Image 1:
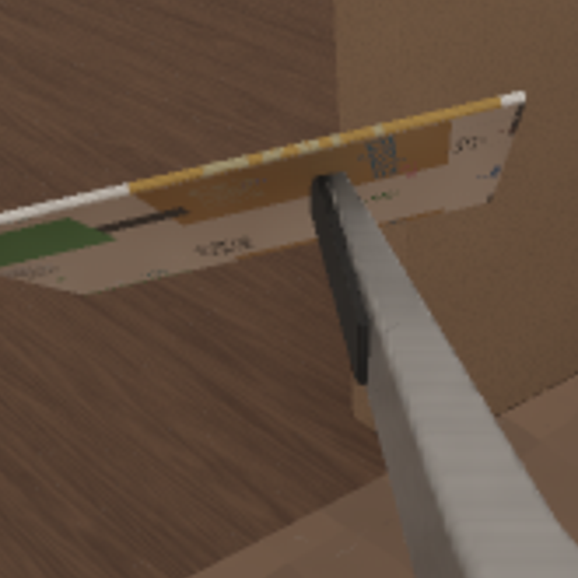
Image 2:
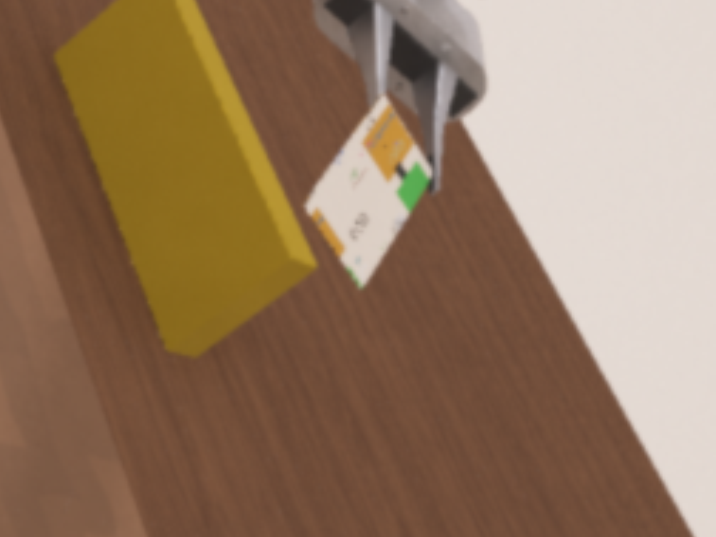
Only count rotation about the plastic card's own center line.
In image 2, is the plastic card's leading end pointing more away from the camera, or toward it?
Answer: Toward

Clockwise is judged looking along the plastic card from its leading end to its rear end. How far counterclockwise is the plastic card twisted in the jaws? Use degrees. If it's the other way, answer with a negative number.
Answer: -12.4

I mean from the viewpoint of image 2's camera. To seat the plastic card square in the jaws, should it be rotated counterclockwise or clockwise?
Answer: Counterclockwise

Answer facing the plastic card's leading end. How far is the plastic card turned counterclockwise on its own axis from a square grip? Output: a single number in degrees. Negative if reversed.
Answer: -12.4

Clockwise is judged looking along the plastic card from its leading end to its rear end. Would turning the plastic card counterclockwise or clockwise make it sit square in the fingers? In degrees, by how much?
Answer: 12.4° counterclockwise
